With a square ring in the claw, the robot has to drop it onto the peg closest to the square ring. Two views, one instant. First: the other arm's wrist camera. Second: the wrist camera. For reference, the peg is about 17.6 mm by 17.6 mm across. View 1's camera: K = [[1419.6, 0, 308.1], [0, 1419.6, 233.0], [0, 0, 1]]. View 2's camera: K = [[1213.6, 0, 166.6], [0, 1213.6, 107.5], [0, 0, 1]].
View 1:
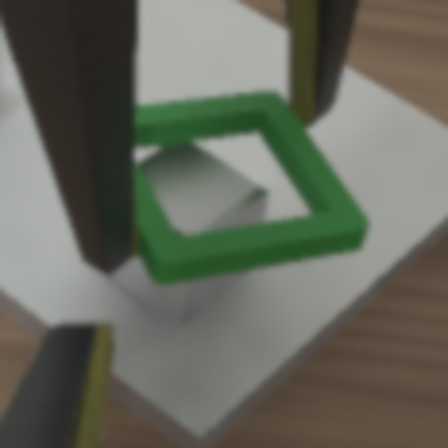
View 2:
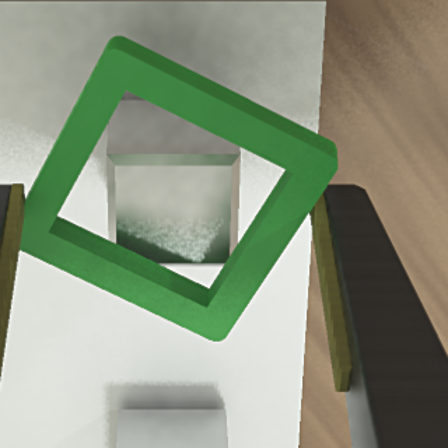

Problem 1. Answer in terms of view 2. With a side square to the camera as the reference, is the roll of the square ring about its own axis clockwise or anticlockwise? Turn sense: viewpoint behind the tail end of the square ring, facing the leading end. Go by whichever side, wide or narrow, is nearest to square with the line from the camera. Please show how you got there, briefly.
Across its leading end, its midline runs from [60, 131] to [279, 238]
Square to the camera, that would run from [50, 163] to [292, 208]
So it's rolled about 18° clockwise
Final answer: clockwise
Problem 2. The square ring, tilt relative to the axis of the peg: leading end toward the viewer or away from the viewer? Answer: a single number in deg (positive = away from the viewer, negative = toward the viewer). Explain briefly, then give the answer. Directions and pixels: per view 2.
If it were straight, the square ring would be seen about 30° from end-on
It's seen about 30° from end-on
Its tail end leans 30 - 30 = 0°
Final answer: 0
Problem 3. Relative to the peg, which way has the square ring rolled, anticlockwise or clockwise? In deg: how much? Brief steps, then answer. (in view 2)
Across its leading end, its midline runs from [60, 131] to [279, 238]
Matched to the peg, that would run from [49, 180] to [295, 191]
So it's rolled about 27° clockwise
Final answer: 27° clockwise
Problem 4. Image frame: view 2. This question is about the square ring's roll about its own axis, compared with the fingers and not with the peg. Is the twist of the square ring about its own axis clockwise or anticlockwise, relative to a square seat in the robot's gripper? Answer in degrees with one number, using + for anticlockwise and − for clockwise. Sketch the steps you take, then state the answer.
Across its leading end, its midline runs from [60, 131] to [279, 238]
Square in the fingers, that would run from [49, 180] to [295, 191]
So it's rolled about 27° clockwise
Final answer: -27
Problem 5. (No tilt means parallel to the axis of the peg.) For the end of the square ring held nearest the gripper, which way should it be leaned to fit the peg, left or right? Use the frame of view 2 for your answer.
right
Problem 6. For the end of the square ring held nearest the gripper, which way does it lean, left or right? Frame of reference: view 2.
left
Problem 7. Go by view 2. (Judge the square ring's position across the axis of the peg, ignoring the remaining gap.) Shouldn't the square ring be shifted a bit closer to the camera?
No
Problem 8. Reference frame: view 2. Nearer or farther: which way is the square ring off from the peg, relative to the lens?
Nearer
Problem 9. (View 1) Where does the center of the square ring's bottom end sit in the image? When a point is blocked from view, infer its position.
[218, 193]
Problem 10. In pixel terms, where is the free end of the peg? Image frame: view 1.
[185, 184]
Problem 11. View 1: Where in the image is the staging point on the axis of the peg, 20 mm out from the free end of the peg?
[197, 76]
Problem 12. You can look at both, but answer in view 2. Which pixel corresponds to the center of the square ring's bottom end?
[171, 185]
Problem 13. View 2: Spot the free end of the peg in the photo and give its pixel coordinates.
[173, 215]
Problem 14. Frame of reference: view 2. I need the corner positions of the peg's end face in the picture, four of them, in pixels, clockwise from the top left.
[114, 165], [232, 165], [229, 264], [116, 264]
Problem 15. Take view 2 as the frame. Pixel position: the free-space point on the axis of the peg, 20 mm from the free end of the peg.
[174, 304]
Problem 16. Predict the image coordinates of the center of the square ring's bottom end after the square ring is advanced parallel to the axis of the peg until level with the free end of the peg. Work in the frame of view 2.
[171, 178]
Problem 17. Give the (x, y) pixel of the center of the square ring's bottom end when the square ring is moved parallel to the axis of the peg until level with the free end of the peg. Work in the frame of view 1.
[216, 203]
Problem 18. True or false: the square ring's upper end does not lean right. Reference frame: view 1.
false
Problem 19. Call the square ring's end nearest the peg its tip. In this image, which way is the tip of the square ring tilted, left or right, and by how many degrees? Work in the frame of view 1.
Left, 4 degrees
